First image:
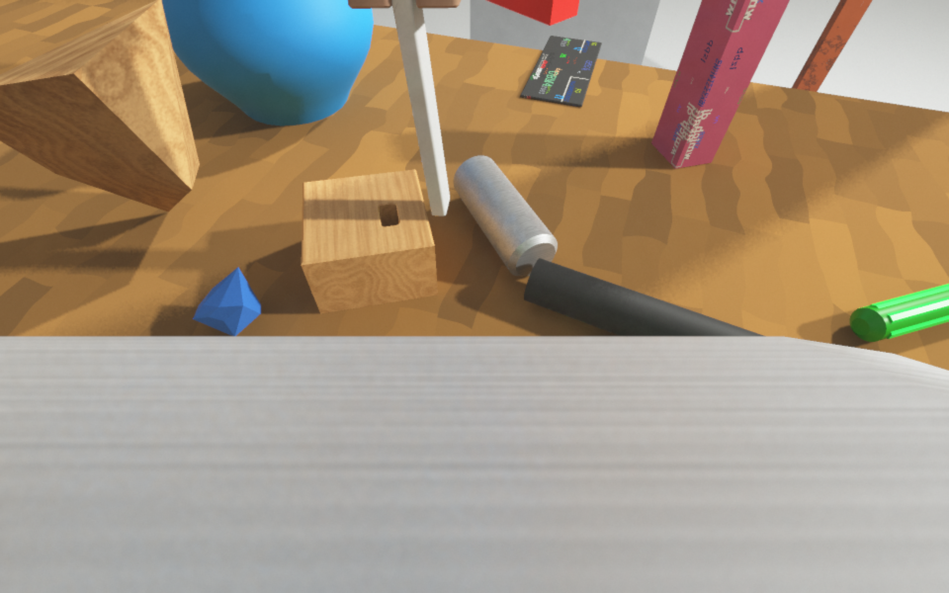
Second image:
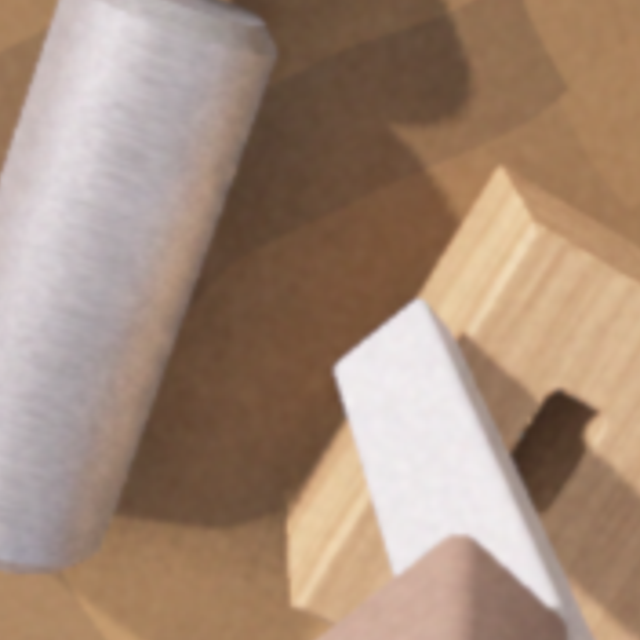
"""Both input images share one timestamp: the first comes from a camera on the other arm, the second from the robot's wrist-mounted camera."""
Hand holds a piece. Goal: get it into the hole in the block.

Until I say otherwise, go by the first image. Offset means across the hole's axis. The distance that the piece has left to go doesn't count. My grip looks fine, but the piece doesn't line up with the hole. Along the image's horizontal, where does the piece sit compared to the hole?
To the right of it.

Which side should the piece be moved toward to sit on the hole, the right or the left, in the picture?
left

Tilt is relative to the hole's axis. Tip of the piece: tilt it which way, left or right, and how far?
5.2° to the left

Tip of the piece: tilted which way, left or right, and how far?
5.2° to the right

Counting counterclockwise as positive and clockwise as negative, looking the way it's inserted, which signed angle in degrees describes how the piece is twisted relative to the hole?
-19.5°
